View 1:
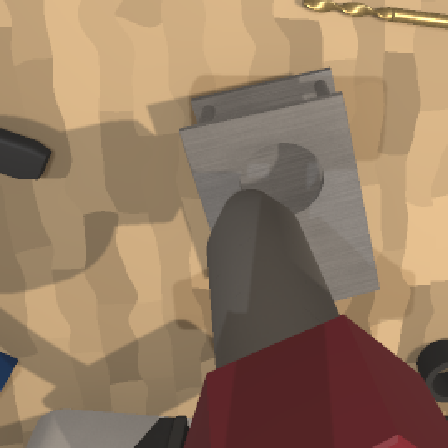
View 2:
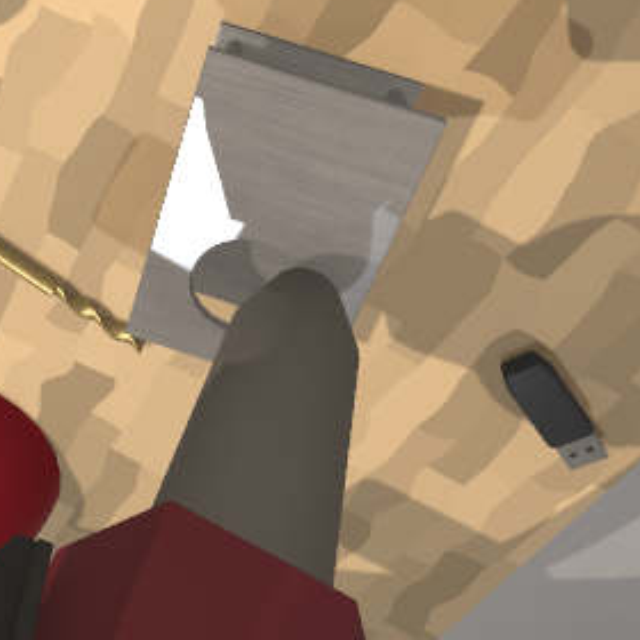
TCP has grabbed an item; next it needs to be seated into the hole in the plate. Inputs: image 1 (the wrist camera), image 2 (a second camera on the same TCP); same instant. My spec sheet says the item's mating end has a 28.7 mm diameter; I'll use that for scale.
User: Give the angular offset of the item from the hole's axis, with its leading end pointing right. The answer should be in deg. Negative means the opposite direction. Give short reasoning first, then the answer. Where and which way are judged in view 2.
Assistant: Leading end at (304,298)
50 mm back along its center line: (255,483)
If it were straight, that would be at (311,495)
The difference has a component of 56.0 px left
At about 6.08 px/mm, that's 56.0 / 6.08 = 9.2 mm
Its back end leans asin(9.2 / 50) = 11° that way, so its leading end points right
Answer: +11
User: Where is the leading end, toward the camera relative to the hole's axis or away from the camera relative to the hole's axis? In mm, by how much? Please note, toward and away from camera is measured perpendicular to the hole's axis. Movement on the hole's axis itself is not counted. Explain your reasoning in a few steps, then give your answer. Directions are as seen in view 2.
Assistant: View 2: leading end at (304,298), hole at (246,288)
View 1: leading end at (247,212), hole at (282,180)
Let g be the gap along the axis, d the offset away from view 2's camera, and s the offset to the right in view 2
s ≈ 14.6 mm
In view 2 it looks 0.4 mm out along the axis: 0.61 g + 0.79 d - 0.06 s = 0.4
In view 1 it looks 9.1 mm out along the axis: 0.54 g - 0.77 d + 0.34 s = 9.1
Solving: g = 4.7 mm, d = -2.0 mm
Answer: toward, 2.0 mm
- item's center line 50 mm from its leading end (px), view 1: (277,329)
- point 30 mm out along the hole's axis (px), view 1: (287,240)
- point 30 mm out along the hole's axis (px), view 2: (236,380)
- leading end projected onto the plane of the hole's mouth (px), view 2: (304,286)
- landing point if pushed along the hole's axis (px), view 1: (248,204)
